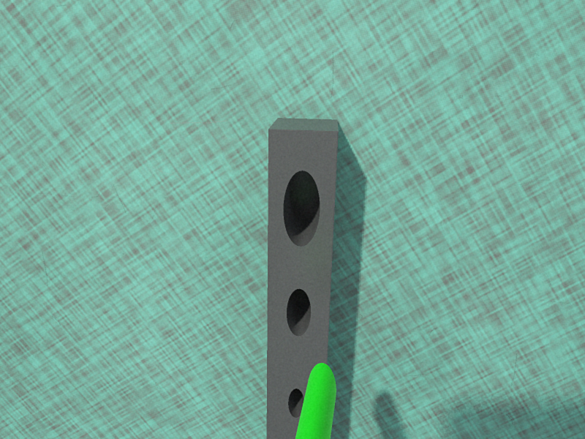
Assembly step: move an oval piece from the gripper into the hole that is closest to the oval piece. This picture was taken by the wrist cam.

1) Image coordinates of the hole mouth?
[298, 312]
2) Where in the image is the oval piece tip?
[321, 390]
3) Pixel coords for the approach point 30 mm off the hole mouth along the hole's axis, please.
[293, 357]
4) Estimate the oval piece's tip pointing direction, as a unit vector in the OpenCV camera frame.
[0.17, -0.31, 0.94]
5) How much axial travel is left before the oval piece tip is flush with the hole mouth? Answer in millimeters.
38.8 mm
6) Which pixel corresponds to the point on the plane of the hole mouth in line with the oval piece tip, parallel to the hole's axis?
[323, 326]
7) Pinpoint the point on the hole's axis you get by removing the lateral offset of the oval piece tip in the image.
[291, 374]
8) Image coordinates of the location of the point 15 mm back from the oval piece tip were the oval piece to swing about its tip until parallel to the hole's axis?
[320, 424]
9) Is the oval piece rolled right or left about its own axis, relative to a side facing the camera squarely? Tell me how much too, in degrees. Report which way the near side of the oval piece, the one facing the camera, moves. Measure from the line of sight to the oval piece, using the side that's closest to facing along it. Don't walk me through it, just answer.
Left, 7°
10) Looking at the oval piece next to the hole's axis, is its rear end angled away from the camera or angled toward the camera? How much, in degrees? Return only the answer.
0°
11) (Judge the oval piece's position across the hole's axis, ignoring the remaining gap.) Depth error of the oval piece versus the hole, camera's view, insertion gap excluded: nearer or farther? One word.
farther
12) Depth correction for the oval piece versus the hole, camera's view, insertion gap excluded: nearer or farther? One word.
nearer
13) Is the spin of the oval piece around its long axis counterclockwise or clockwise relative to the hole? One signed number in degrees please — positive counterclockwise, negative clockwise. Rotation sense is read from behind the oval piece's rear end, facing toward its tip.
+1
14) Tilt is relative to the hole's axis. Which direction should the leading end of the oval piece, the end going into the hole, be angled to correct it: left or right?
left
